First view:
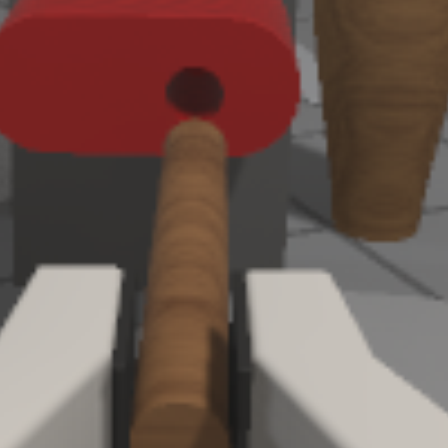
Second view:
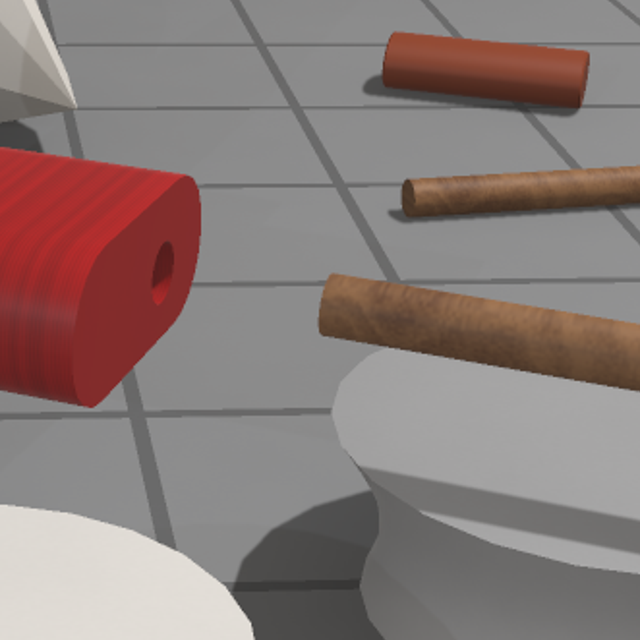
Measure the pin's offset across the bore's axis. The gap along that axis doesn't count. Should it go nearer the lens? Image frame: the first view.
Yes
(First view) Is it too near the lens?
No
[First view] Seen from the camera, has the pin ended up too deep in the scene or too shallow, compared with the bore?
Too deep
